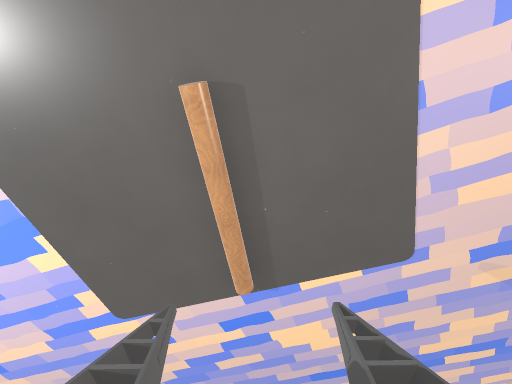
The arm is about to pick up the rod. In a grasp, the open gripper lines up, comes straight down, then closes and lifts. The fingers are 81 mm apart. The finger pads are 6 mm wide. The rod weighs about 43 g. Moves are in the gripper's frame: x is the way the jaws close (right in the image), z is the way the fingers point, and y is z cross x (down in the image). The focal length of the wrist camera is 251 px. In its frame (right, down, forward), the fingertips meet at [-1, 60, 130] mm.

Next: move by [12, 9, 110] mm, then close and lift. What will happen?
A finger hits the rod on the way in.

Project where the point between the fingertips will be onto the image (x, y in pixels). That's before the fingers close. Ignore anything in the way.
[266, 207]

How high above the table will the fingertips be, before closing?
11 mm

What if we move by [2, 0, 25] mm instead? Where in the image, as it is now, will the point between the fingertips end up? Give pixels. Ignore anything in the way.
[257, 270]

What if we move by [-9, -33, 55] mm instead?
[240, 198]

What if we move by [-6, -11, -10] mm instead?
[242, 310]

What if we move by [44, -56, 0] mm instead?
[359, 217]
